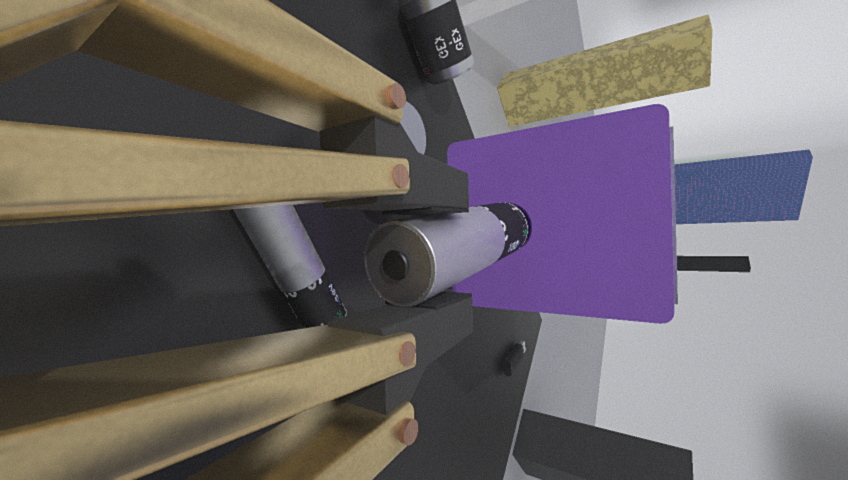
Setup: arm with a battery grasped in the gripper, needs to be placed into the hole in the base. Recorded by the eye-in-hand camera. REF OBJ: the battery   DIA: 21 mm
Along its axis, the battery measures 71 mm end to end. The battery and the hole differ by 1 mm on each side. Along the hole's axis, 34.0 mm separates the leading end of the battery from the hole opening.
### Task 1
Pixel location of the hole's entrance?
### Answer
(507, 227)

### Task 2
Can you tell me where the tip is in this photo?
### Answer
(501, 228)

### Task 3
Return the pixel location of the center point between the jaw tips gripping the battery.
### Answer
(446, 252)

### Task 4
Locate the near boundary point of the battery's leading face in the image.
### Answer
(527, 227)

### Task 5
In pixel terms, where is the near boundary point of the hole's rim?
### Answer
(530, 227)

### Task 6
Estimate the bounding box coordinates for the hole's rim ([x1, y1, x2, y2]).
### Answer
[485, 204, 530, 251]

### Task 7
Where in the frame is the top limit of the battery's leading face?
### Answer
(499, 202)

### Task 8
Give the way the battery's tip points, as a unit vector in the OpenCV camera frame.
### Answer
[0.53, -0.14, 0.84]

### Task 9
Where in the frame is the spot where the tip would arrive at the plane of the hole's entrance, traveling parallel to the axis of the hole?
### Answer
(529, 227)

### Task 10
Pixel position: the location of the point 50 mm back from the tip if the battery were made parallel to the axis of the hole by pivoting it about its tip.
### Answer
(432, 230)

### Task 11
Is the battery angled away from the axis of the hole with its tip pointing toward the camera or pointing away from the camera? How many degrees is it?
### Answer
away, 2°

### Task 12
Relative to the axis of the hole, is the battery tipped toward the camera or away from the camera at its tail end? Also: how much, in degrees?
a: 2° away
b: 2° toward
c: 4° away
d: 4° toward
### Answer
b

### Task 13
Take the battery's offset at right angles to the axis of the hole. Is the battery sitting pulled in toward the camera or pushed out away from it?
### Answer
Pulled in toward the camera, 11 mm.

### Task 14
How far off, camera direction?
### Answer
11 mm too close to the camera.

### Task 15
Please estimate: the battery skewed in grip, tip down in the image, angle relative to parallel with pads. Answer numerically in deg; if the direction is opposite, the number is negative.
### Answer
-6

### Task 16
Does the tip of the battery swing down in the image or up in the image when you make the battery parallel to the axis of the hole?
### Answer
down

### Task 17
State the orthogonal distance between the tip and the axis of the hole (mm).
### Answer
11 mm
